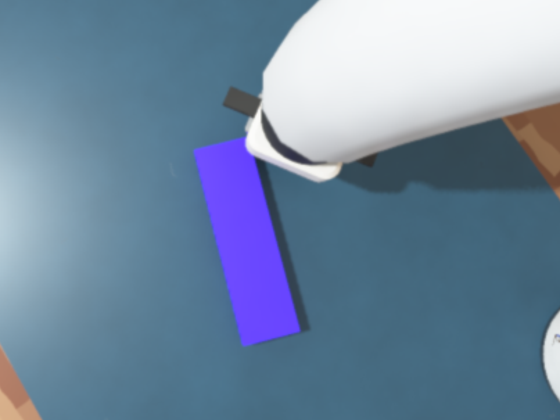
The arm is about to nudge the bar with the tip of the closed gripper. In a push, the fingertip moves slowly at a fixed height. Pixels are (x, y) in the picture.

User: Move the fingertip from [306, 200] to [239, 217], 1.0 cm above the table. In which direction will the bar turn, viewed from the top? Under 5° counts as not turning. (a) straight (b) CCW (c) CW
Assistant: b
